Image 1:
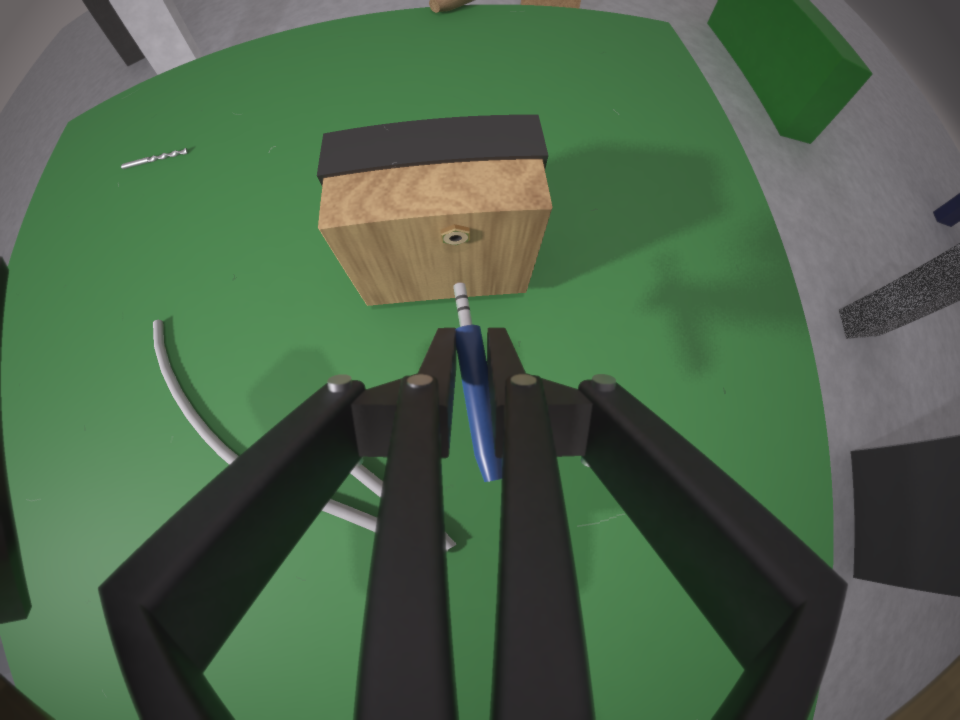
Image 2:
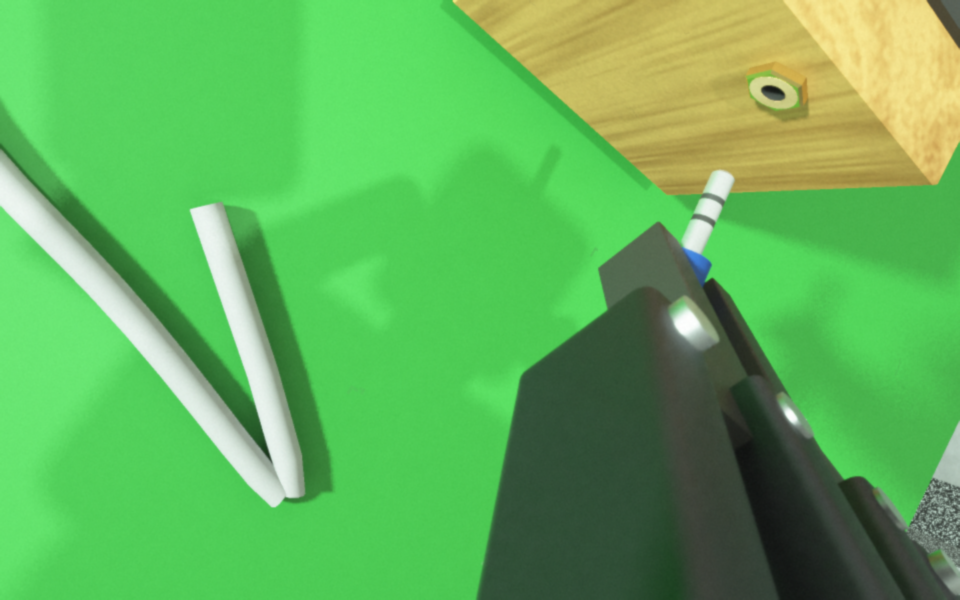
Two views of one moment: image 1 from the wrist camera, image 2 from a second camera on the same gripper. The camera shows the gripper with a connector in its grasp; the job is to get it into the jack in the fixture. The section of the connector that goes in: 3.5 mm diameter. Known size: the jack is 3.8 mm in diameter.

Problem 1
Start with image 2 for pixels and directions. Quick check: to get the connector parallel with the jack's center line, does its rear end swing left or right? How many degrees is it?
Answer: left, 5°

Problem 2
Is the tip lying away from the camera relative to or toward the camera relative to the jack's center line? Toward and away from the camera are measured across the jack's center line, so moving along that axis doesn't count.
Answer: away

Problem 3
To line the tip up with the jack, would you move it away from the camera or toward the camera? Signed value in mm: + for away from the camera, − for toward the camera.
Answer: -1

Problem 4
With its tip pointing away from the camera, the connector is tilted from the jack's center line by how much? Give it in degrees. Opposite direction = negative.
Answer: -2

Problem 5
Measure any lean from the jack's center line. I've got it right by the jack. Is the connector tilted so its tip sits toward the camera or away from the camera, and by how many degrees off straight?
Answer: Tip toward the camera, 2°
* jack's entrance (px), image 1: [455, 238]
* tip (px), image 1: [459, 284]
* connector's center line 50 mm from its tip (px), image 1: [490, 461]
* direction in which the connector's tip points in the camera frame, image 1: [-0.17, -0.95, 0.25]
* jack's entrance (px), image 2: [773, 92]
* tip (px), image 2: [724, 173]
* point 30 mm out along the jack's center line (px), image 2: [680, 259]
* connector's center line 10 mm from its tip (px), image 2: [698, 232]
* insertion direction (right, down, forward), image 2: [0.51, -0.85, 0.13]
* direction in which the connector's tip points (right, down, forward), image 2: [0.43, -0.90, 0.11]
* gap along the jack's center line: 15 mm
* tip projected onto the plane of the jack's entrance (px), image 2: [768, 93]
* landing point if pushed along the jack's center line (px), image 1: [455, 239]
